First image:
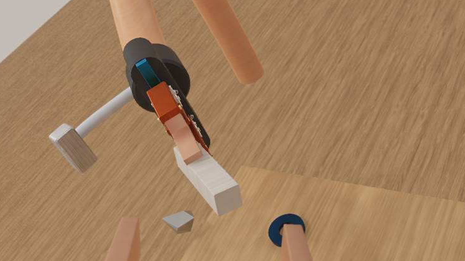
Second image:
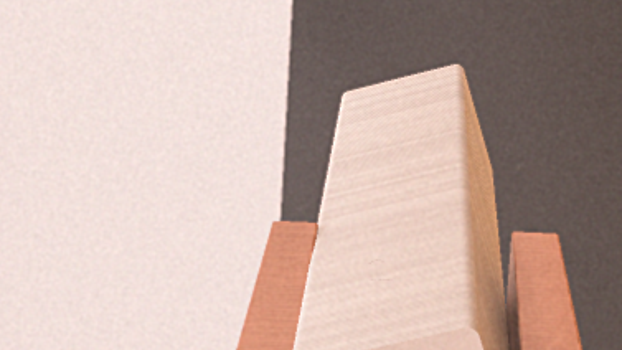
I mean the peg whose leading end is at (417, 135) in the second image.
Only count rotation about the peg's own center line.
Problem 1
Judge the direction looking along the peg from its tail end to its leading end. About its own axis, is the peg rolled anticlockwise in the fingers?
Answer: yes

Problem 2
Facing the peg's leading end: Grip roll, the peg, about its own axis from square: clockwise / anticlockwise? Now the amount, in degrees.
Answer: clockwise, 17.4°

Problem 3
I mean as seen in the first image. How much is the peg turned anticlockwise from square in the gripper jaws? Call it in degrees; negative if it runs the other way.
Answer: -17.4

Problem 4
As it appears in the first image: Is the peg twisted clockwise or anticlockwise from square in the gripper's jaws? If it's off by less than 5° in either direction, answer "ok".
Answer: clockwise
